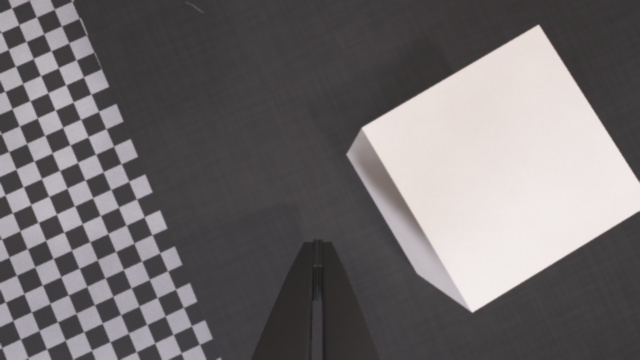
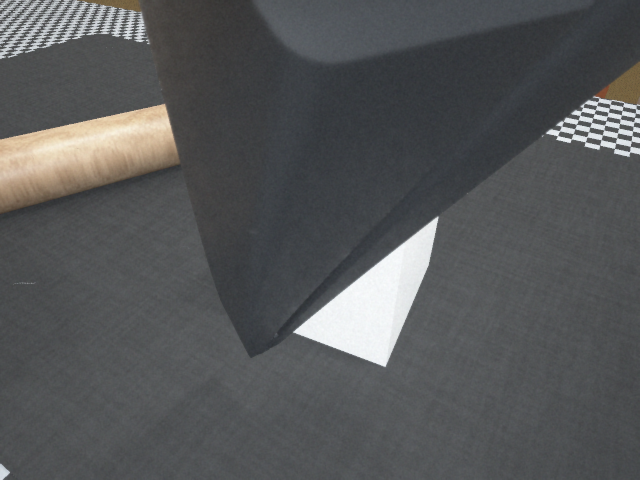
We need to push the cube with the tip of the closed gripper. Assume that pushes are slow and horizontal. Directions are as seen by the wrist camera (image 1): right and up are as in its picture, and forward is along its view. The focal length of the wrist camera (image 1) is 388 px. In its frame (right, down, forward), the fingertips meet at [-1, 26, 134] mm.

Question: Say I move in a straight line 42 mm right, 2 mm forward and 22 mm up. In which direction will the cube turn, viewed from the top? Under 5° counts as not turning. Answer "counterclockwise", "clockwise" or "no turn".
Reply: no turn

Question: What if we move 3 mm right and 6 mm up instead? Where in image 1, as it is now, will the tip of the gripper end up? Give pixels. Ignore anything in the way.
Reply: [326, 237]

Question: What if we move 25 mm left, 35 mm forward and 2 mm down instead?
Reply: [259, 246]
